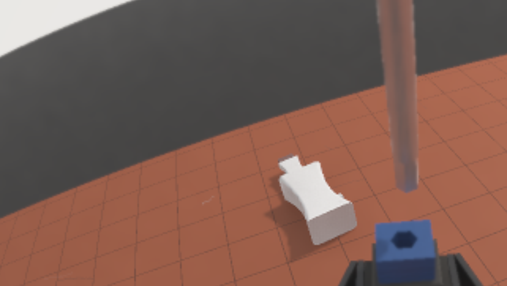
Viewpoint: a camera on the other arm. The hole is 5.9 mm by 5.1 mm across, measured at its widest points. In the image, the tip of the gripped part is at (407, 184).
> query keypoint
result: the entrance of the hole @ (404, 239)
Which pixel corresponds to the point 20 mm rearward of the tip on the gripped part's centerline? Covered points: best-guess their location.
(402, 116)
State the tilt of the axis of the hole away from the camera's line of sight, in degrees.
45
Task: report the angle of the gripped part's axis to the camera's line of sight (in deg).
37
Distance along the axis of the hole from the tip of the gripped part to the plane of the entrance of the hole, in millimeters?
9.9 mm
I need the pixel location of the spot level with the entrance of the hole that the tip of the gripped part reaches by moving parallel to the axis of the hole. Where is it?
(409, 218)
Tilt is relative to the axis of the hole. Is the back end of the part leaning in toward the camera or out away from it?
toward
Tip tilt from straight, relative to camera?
14° away from the camera.
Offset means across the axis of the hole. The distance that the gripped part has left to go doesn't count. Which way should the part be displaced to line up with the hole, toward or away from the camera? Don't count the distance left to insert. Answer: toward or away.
toward
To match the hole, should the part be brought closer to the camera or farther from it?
Closer
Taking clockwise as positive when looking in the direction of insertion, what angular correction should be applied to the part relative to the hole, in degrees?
20°
